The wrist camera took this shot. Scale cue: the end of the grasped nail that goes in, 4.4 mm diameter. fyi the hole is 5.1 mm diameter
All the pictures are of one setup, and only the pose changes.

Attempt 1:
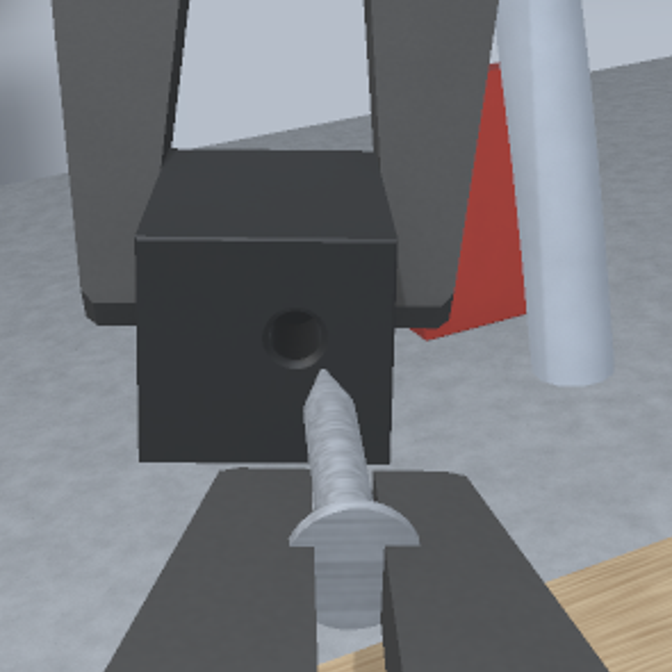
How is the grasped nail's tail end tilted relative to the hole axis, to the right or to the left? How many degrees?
3.0 degrees right
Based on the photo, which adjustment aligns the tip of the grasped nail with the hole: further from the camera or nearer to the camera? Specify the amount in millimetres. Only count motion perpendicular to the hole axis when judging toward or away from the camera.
0.3 mm further
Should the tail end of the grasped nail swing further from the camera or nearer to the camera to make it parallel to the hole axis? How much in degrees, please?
3.2 degrees nearer
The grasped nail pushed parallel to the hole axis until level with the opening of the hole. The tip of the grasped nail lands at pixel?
(321, 334)
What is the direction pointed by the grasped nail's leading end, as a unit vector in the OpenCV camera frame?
[-0.06, -0.27, 0.96]

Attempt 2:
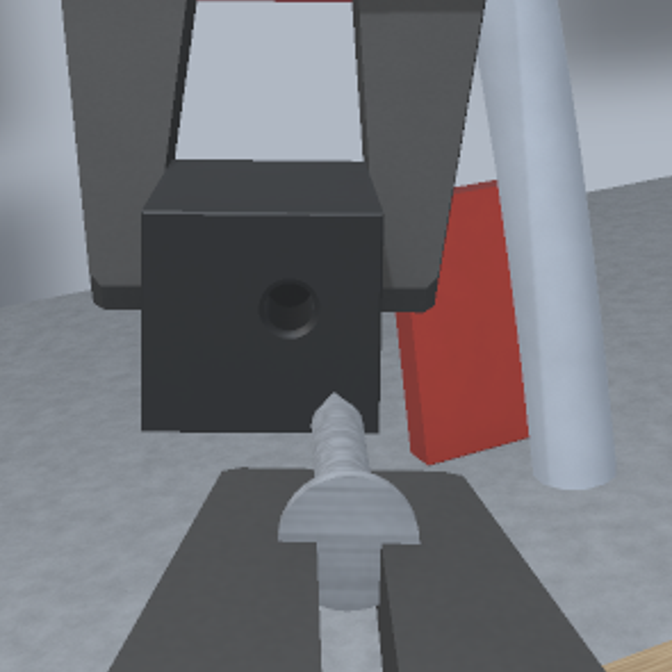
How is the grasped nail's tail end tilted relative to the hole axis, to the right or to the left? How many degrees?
0.0 degrees
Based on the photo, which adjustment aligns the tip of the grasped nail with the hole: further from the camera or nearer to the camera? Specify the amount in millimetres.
3.5 mm nearer
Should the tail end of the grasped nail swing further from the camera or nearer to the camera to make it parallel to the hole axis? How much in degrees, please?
0.0 degrees
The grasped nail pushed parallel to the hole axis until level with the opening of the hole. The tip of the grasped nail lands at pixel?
(328, 339)
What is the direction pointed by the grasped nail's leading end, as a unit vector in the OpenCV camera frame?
[-0.01, -0.12, 0.99]

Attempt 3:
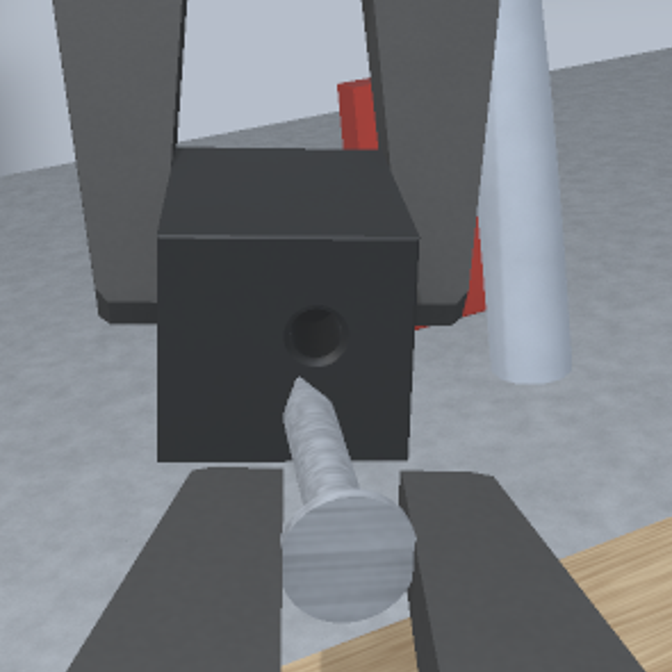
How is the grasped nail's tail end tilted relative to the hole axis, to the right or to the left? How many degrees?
4.5 degrees right
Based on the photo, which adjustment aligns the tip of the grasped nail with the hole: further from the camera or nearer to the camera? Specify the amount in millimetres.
0.4 mm nearer
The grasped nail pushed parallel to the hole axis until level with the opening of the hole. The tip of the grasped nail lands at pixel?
(295, 342)
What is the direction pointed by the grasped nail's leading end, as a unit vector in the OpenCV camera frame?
[-0.13, -0.22, 0.97]

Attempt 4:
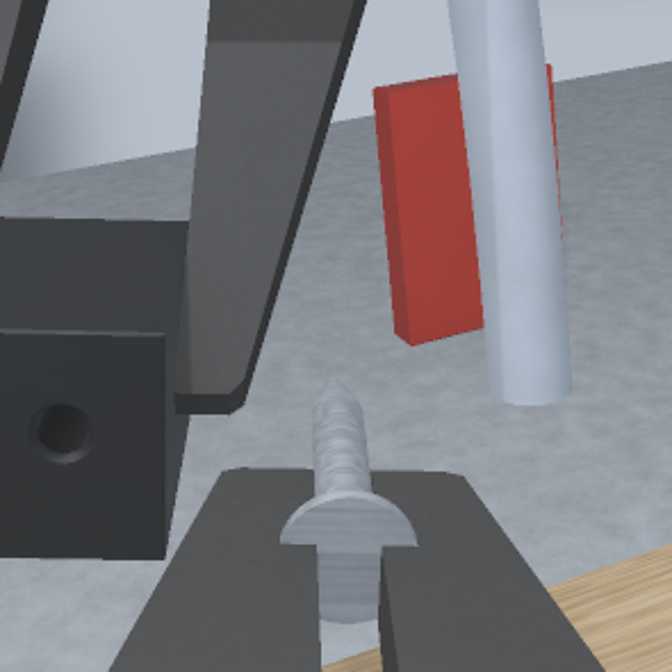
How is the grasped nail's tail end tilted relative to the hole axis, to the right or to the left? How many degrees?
0.0 degrees
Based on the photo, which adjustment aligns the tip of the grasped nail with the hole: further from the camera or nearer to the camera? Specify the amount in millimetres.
10.9 mm further
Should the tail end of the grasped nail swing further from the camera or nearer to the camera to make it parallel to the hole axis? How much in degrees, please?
0.0 degrees
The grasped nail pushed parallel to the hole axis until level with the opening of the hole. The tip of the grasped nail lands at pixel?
(333, 366)
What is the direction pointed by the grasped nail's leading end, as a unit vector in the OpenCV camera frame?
[-0.01, -0.22, 0.98]

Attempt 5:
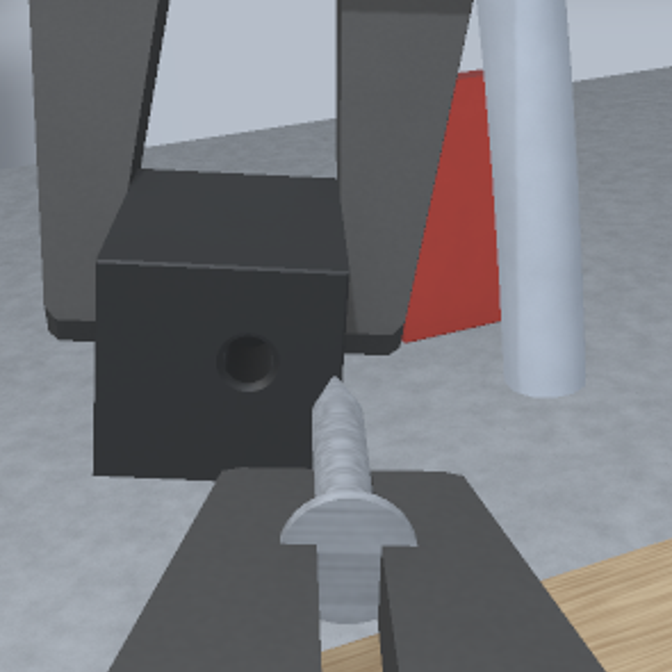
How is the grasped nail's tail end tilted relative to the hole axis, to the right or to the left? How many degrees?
0.0 degrees
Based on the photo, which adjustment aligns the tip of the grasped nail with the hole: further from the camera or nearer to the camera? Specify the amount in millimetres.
3.9 mm further
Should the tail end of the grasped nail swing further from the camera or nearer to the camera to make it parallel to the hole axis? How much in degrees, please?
0.0 degrees
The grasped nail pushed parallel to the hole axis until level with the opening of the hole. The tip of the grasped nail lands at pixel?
(330, 327)
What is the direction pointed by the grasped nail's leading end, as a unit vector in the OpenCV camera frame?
[-0.01, -0.22, 0.97]

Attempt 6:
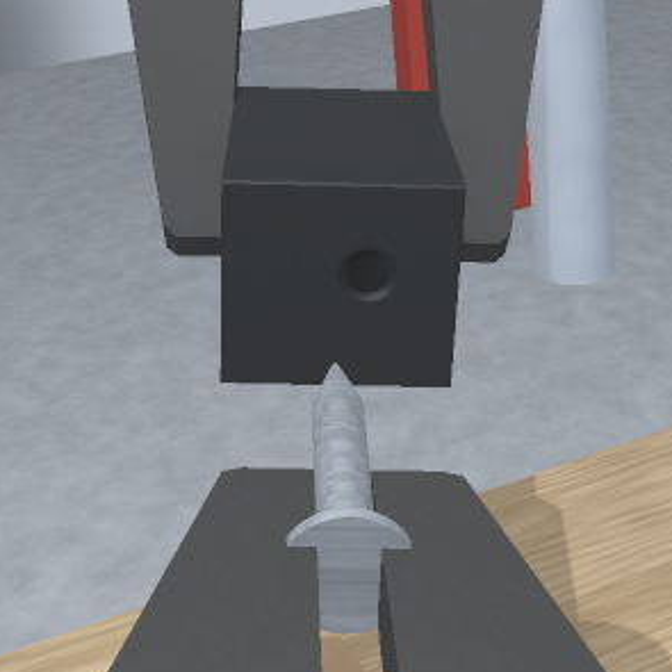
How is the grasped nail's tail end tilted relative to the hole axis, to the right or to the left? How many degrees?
0.0 degrees
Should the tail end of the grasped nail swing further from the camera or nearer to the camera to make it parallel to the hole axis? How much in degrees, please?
0.0 degrees
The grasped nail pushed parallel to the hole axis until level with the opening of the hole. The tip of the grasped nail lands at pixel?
(329, 274)
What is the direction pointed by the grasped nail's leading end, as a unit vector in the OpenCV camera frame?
[-0.01, -0.31, 0.95]

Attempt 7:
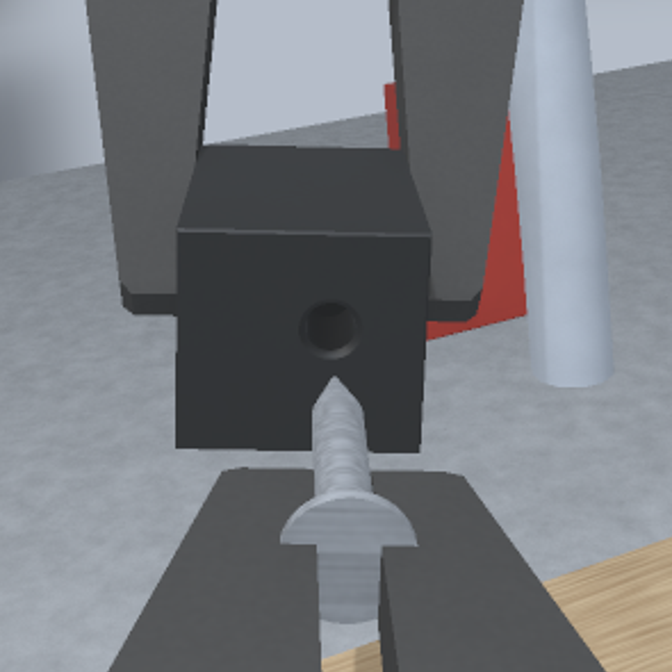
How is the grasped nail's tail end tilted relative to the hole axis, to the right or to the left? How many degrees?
0.0 degrees
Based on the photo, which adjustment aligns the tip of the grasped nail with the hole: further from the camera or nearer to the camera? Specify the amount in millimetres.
0.0 mm
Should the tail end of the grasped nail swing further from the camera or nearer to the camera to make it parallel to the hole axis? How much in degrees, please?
0.0 degrees
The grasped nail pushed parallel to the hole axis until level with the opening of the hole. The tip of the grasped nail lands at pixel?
(330, 329)
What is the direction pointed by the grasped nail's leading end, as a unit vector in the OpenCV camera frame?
[-0.01, -0.22, 0.98]

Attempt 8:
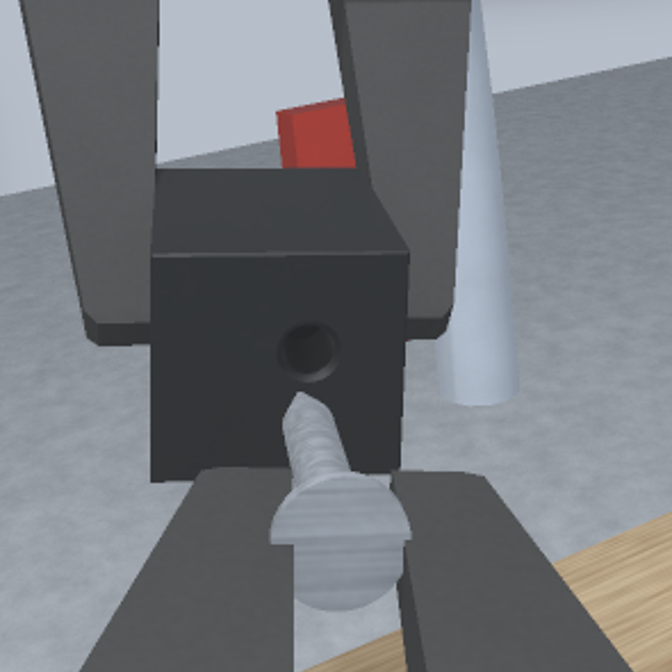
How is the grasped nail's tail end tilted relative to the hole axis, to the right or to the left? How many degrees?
0.9 degrees right
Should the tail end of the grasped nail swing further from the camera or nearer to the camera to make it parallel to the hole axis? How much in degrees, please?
3.9 degrees further
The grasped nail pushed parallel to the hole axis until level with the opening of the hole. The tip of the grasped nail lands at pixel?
(291, 356)
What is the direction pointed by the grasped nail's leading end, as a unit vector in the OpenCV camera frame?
[-0.11, -0.13, 0.99]
